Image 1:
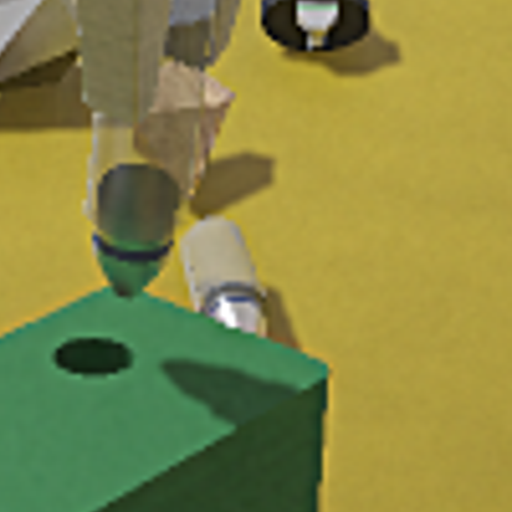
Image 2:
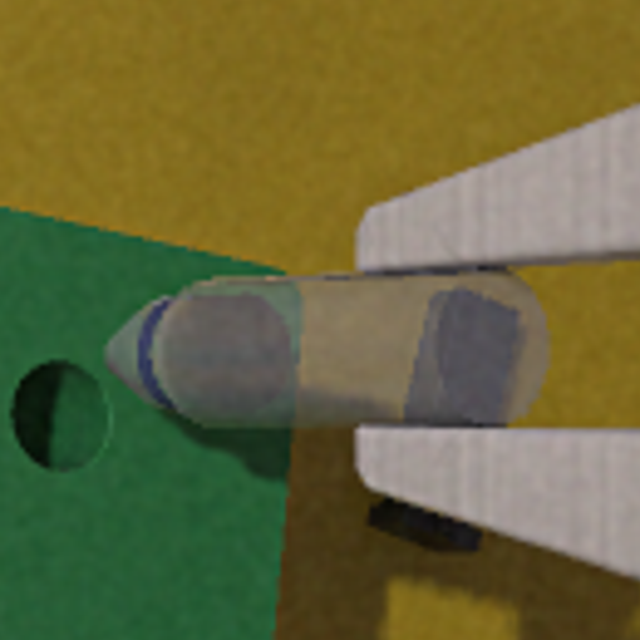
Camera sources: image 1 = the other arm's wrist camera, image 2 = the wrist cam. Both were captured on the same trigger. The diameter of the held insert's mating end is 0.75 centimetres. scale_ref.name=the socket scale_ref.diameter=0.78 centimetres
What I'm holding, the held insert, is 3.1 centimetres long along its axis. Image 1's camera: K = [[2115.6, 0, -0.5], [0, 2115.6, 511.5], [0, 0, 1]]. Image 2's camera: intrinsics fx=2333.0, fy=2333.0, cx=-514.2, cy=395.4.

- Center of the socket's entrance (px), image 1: (94, 356)
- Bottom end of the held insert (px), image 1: (126, 289)
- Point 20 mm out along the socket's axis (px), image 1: (95, 161)
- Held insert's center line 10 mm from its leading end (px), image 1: (137, 200)
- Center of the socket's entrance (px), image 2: (61, 416)
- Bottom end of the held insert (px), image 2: (122, 355)
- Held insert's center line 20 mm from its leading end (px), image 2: (349, 349)
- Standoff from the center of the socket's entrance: 5.9 mm
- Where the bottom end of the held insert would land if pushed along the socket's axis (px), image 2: (75, 364)
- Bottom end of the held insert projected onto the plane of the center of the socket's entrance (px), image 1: (126, 344)
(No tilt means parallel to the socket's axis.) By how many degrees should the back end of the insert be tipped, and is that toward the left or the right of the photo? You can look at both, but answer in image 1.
5°, toward the left.
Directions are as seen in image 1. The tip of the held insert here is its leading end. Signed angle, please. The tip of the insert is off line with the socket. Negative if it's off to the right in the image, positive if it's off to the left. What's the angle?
5°
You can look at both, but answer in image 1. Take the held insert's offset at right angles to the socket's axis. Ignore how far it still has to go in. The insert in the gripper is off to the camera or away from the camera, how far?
Away from the camera, 2.5 mm.
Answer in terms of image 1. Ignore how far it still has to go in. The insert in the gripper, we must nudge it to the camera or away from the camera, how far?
To the camera, 2.5 mm.
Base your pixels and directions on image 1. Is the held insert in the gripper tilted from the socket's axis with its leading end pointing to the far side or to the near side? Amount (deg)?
9 degrees to the far side
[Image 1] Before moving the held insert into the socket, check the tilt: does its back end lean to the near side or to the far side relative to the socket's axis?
Near side
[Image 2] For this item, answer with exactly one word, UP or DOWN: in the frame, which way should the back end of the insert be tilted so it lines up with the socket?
UP
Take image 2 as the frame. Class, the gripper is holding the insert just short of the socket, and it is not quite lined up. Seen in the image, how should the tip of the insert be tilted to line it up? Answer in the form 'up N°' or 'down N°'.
down 7°
